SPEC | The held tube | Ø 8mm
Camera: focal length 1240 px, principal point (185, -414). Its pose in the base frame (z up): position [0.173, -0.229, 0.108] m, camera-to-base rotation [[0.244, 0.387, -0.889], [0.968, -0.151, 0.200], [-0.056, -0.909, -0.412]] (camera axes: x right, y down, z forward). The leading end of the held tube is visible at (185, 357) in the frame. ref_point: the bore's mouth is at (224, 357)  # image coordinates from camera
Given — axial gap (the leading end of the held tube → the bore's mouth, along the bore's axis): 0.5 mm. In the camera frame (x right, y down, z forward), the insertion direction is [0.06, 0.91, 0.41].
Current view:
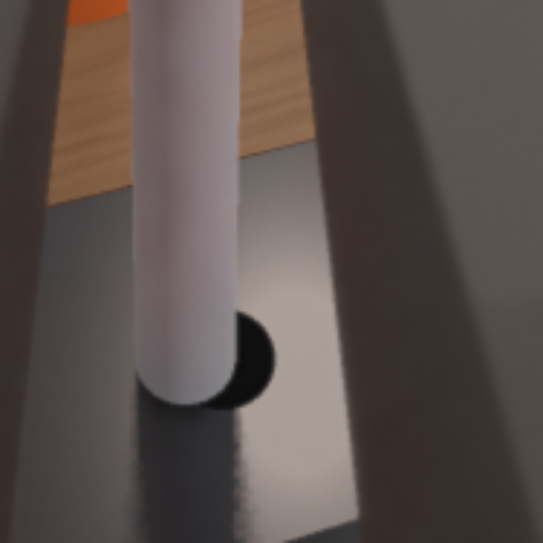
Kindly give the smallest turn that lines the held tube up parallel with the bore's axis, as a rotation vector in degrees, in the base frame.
[4, 5, 0]
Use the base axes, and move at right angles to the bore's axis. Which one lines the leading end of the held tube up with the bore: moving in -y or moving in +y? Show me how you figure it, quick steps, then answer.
Move right ≈ 3.1 mm, along [0.19, 0.98, 0.00]
Move away from the camera ≈ 0.0 mm, along [-0.98, 0.19, 0.00]
y: 3.1 × 0.98 + 0.0 × 0.19 = 3.0 mm
So: +y
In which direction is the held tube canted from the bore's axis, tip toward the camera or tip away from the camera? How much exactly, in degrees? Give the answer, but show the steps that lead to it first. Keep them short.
Tip at (185, 357)
30 mm back along its center line: (185, 46)
If it were straight, that would be at (160, 76)
The difference has a component of 29.9 px away from the camera
At about 10.69 px/mm, that's 29.9 / 10.69 = 2.8 mm
Its back end leans asin(2.8 / 30) = 5° that way, so its tip points toward the camera
So: 5° toward
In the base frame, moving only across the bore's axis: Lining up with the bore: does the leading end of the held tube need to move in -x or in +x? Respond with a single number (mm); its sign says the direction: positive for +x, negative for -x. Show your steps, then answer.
Move right ≈ 3.1 mm, along [0.19, 0.98, 0.00]
Move away from the camera ≈ 0.0 mm, along [-0.98, 0.19, 0.00]
x: 3.1 × 0.19 + 0.0 × -0.98 = 0.6 mm
So: 0.6
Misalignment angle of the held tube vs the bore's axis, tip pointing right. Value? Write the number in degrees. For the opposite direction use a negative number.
-4
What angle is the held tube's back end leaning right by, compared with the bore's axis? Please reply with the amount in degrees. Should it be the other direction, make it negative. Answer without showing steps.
4
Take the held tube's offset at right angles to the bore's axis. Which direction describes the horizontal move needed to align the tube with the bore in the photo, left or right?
Right
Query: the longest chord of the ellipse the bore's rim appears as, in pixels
103
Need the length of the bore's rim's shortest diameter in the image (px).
101
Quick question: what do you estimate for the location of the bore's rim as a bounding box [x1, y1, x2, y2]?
[172, 309, 275, 410]
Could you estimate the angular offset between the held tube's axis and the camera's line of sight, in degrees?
39
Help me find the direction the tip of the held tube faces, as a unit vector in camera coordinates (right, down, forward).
[0.00, 0.95, 0.32]
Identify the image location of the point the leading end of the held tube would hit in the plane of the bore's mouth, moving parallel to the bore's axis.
(185, 361)
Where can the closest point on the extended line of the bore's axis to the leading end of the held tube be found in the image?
(223, 353)
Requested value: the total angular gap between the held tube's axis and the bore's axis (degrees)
6
